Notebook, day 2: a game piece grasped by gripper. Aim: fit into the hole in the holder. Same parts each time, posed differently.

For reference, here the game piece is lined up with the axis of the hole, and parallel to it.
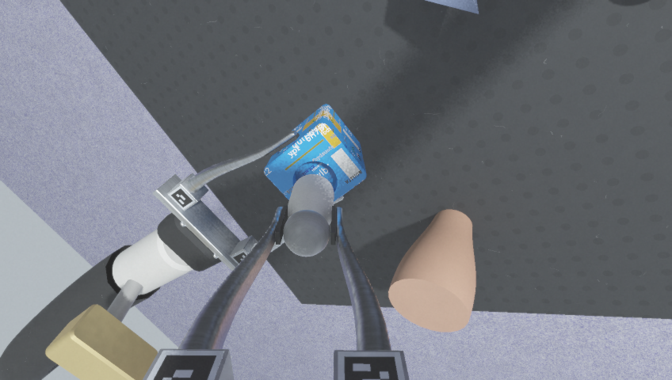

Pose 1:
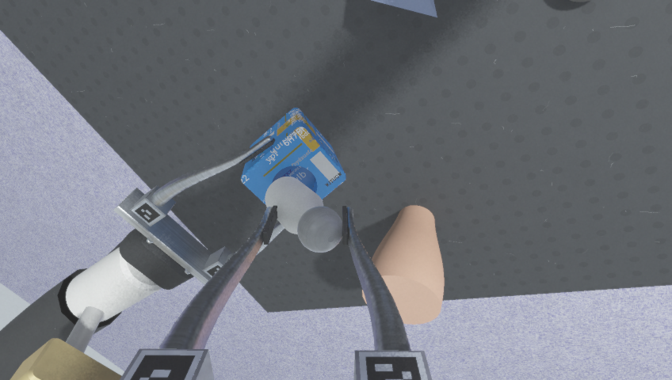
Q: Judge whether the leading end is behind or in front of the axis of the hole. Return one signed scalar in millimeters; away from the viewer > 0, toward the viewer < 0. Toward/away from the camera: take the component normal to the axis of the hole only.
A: -0.8

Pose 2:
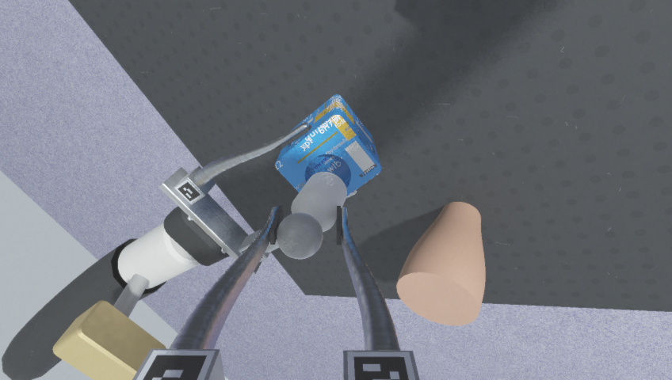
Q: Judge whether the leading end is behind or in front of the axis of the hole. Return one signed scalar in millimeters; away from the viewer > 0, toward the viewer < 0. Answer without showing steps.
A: 3.5

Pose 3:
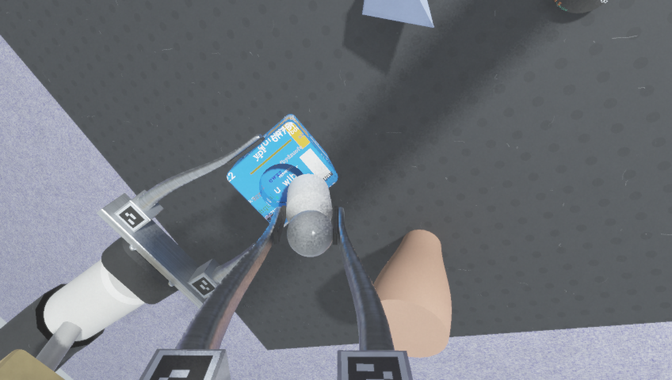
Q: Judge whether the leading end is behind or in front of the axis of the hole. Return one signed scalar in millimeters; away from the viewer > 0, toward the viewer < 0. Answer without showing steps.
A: 2.9

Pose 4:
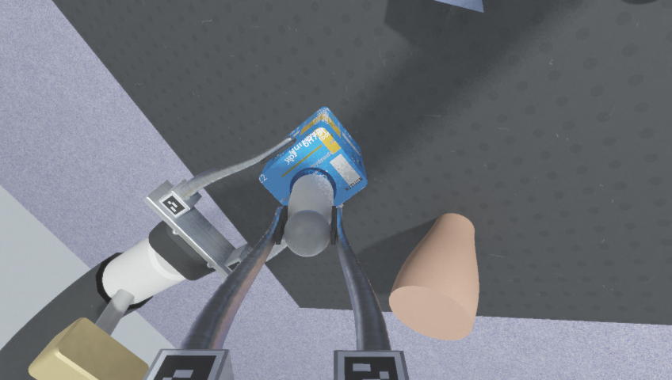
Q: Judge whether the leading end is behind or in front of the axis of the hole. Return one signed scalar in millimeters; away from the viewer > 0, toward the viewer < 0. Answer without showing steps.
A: 0.2

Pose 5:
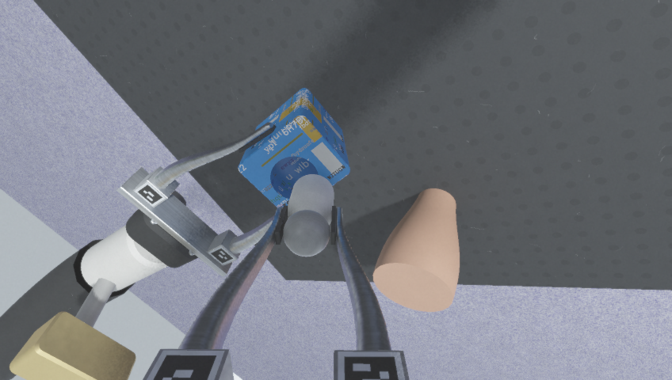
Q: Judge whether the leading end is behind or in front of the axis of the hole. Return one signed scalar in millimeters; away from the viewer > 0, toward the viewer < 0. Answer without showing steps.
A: 6.5
